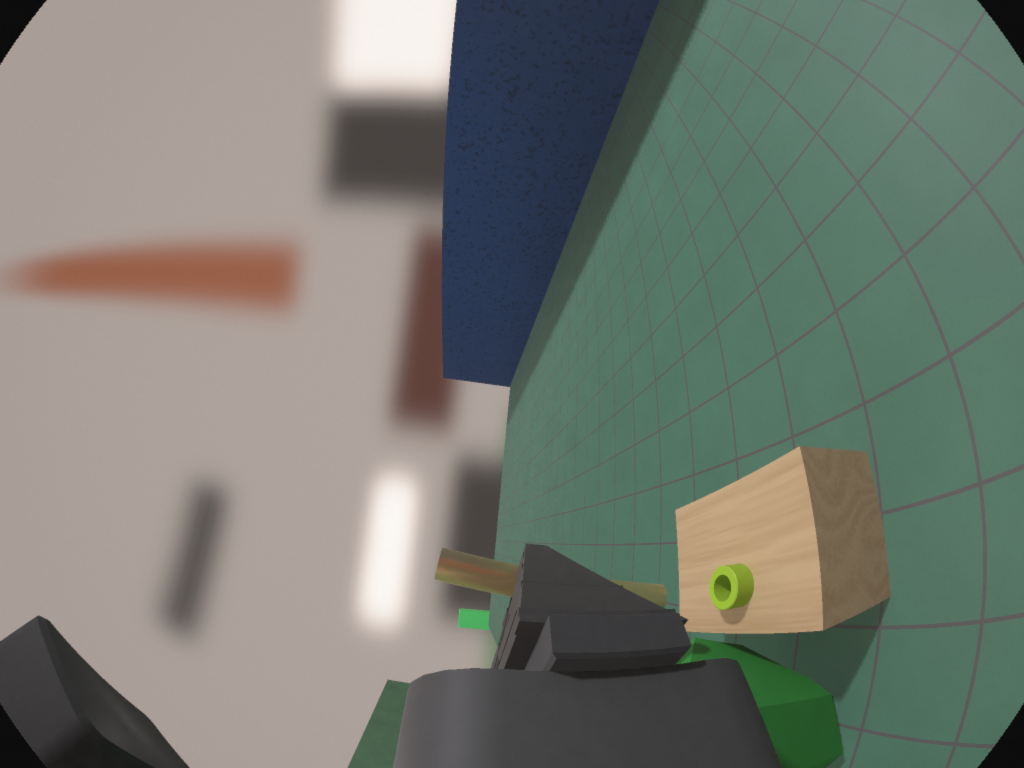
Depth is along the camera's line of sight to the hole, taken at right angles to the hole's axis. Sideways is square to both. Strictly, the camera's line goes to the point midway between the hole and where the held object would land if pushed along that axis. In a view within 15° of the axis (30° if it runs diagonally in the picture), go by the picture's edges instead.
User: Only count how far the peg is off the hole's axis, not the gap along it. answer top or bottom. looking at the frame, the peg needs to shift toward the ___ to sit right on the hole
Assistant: top
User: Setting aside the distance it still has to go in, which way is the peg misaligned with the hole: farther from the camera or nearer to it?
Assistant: Nearer
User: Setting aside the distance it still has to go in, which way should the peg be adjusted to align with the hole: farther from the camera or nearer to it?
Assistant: Farther
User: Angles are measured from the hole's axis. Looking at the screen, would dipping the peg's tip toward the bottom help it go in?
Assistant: No
